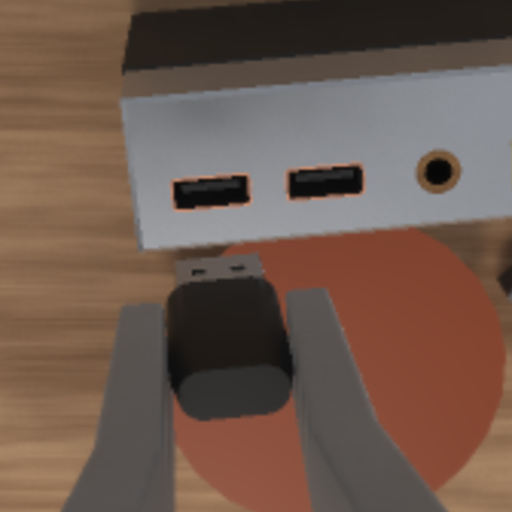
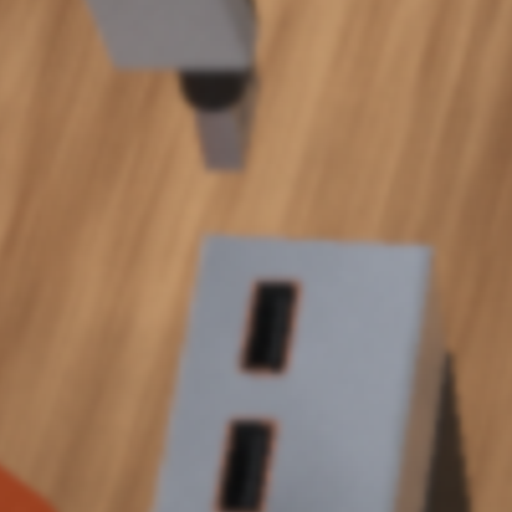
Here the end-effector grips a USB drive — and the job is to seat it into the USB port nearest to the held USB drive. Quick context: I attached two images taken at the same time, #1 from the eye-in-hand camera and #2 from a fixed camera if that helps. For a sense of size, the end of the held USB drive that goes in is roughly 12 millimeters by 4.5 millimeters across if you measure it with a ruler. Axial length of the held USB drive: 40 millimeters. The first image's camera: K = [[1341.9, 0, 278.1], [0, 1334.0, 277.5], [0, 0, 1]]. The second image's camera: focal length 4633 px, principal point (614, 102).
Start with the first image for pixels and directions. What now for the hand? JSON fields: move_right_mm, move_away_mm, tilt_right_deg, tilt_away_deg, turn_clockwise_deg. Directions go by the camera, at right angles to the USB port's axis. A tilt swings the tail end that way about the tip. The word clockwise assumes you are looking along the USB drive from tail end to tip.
{"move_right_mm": 0.0, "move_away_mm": -0.2, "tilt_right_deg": -1, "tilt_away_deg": 0, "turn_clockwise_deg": 0}
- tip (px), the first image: (217, 271)
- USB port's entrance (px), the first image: (211, 192)
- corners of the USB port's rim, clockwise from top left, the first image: (172, 181), (247, 174), (249, 203), (175, 209)
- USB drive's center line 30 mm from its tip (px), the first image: (229, 357)
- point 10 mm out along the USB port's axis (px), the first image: (212, 210)
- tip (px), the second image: (232, 127)
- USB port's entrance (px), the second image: (270, 326)
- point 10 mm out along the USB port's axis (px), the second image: (261, 275)
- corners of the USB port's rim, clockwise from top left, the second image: (256, 281), (299, 283), (284, 373), (240, 370)
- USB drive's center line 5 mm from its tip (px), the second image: (227, 99)
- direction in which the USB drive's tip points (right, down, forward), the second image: [0.04, 0.60, 0.80]
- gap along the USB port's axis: 37 mm
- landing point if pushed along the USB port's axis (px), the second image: (268, 326)
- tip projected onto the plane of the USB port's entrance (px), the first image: (211, 193)
